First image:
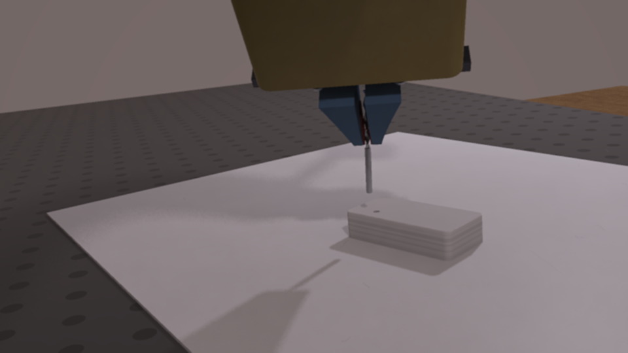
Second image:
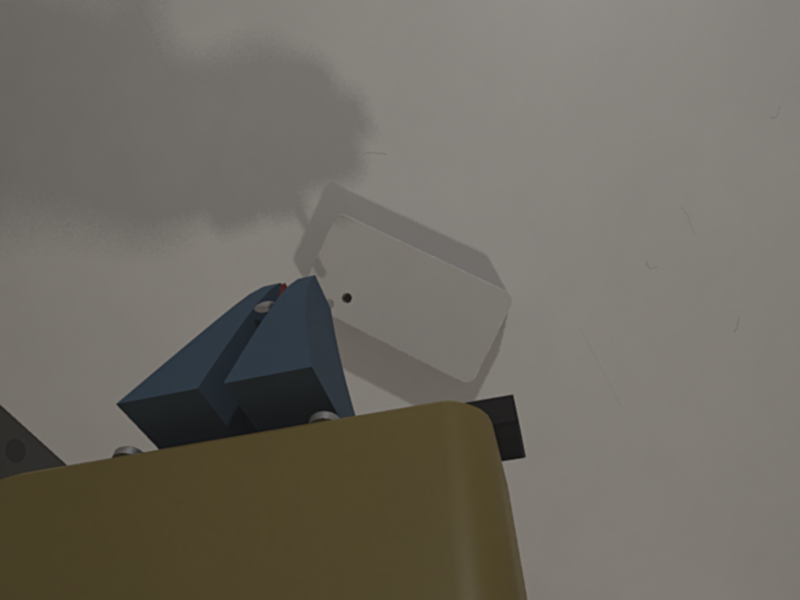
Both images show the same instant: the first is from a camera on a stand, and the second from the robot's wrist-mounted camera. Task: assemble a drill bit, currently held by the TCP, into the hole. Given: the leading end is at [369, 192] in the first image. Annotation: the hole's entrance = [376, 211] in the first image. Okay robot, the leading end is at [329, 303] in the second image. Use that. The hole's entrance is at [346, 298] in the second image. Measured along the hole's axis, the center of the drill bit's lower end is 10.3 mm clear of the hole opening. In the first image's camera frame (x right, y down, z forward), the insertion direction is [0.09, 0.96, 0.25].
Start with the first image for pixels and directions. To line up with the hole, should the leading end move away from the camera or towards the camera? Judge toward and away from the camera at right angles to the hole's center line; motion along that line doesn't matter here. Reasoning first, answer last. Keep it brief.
The first image: leading end at [369, 192], hole at [376, 211]
The second image: leading end at [329, 303], hole at [346, 298]
Let g be the gap along the axis, d the offset away from the first image's camera, and s the offset to the right in the first image
s ≈ -2.8 mm
In the first image it looks 9.5 mm out along the axis: 0.95 g + 0.31 d = 9.5
In the second image it looks 1.8 mm across the axis (down is positive): -0.96 d - 0.27 s = 1.8
Solving: g = 10.4 mm, d = -1.1 mm
Answer: Away

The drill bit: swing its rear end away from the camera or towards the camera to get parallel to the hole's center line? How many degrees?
1° away

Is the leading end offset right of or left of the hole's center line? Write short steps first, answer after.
Leading end at [369, 192], hole at [376, 211]
Gap along the axis ≈ 10.3 mm
Pushed straight in, it lands at [370, 212]
Its miss has a component of 5.7 px left
Scale that way ≈ 2.02 px/mm
Offset = 5.7 / 2.02 = 2.8 mm
Answer: Left

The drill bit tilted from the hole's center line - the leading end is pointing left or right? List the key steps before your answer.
Leading end at [369, 192]
30 mm back along its center line: [367, 133]
If it were straight, that would be at [365, 132]
The difference has a component of 1.9 px right
At about 2.09 px/mm, that's 1.9 / 2.09 = 0.9 mm
Its rear end leans asin(0.9 / 30) = 2° that way, so its leading end points left
Answer: Left
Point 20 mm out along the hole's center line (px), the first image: [373, 172]
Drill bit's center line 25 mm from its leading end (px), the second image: [302, 305]
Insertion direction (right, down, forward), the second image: [0.17, -0.01, 0.99]
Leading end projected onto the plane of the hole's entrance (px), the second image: [339, 303]

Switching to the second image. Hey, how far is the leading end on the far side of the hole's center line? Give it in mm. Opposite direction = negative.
+2.5

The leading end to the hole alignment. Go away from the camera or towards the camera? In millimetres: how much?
2.5 mm towards
